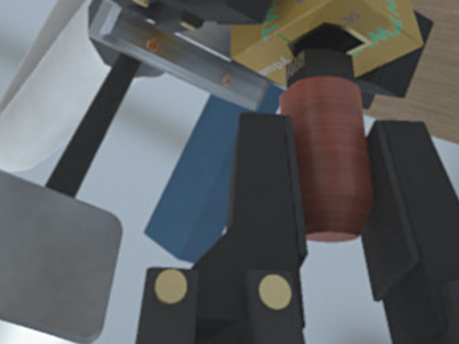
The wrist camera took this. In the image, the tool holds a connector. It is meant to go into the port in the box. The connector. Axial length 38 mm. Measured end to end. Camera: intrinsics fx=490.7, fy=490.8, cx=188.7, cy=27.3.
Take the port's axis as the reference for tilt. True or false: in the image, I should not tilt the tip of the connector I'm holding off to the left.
False
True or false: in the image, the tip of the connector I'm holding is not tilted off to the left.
True
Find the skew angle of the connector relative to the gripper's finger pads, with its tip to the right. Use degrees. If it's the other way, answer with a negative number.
1
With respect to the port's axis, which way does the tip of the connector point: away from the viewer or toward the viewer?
toward
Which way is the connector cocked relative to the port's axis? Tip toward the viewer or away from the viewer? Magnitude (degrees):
6 degrees toward
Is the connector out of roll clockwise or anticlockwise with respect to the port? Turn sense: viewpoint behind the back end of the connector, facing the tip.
anticlockwise
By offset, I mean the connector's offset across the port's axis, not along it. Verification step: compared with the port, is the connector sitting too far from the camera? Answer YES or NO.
YES
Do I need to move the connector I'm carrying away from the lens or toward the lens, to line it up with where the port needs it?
I need to move it toward the lens.
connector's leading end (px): (315, 61)
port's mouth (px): (325, 45)
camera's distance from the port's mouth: 11.6 cm
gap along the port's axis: 1.6 mm
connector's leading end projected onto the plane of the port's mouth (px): (314, 55)
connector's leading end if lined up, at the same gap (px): (325, 51)
